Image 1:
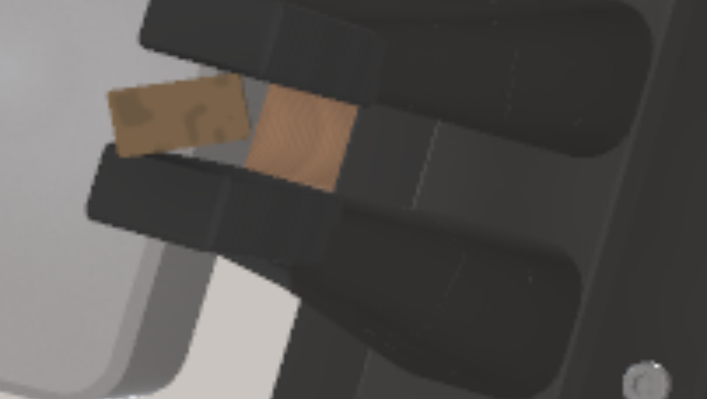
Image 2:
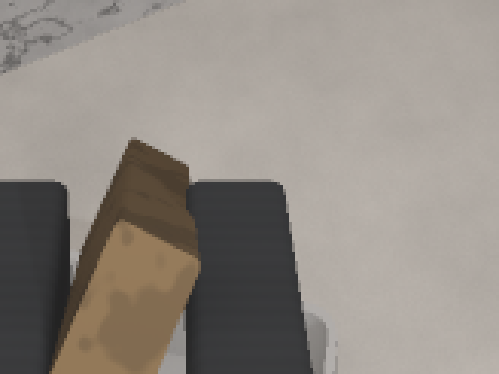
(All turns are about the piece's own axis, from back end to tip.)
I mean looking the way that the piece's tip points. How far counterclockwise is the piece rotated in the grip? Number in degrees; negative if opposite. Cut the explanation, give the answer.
-25.1

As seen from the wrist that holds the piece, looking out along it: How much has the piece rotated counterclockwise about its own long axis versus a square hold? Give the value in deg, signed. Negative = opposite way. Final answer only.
-25.1
